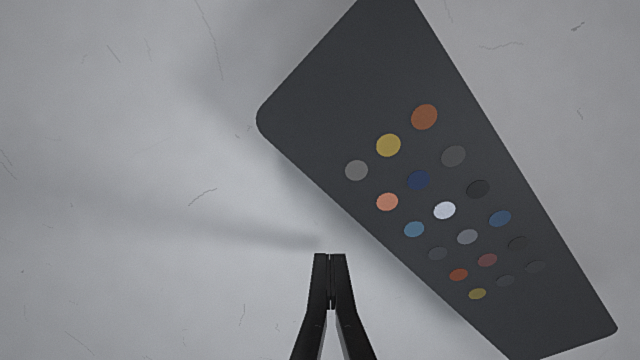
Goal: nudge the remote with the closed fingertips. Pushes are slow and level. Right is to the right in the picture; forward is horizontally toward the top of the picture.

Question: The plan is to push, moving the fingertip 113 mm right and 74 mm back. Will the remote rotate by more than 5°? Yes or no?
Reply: No
